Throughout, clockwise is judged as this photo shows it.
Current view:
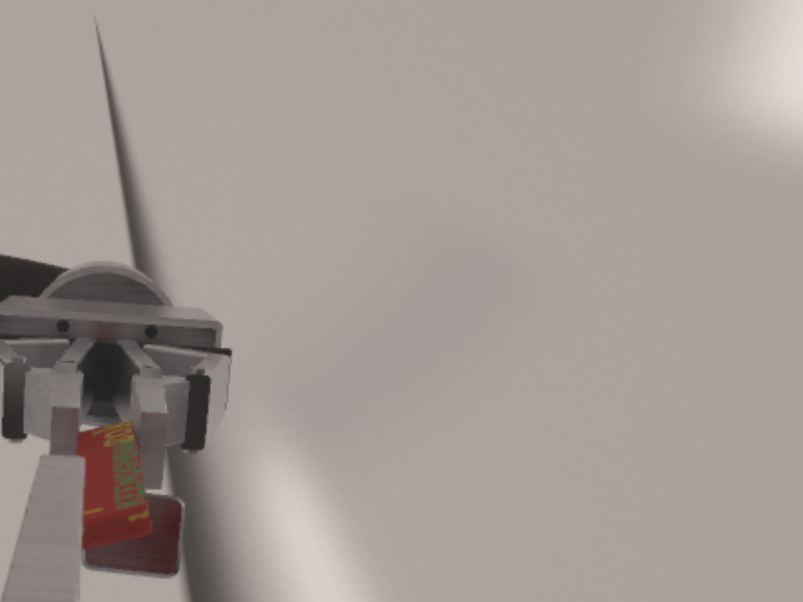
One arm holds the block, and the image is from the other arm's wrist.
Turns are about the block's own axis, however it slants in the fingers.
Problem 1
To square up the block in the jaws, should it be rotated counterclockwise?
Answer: no
